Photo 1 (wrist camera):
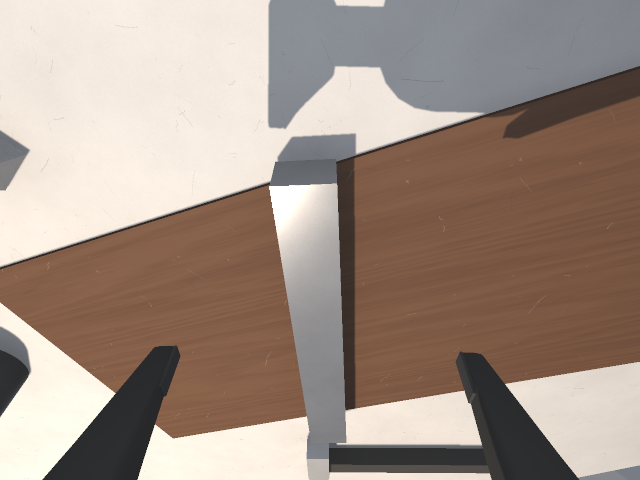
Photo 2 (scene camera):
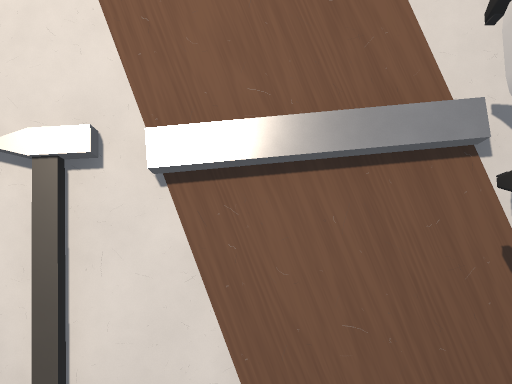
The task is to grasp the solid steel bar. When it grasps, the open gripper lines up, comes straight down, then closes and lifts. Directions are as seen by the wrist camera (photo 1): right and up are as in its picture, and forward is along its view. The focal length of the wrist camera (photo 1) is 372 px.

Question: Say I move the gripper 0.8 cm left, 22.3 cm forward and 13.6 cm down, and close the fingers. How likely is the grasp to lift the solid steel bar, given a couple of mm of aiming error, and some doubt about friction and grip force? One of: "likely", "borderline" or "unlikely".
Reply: unlikely

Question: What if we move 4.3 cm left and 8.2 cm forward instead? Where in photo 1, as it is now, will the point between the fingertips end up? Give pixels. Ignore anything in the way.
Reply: (244, 310)

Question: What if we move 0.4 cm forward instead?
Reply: (318, 350)

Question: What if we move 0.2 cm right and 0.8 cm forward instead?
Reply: (323, 347)

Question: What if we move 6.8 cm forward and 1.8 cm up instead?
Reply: (318, 282)

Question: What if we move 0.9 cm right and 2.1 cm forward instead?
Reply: (338, 338)

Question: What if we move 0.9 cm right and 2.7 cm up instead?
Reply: (344, 279)

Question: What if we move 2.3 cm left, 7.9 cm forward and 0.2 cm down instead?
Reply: (278, 315)
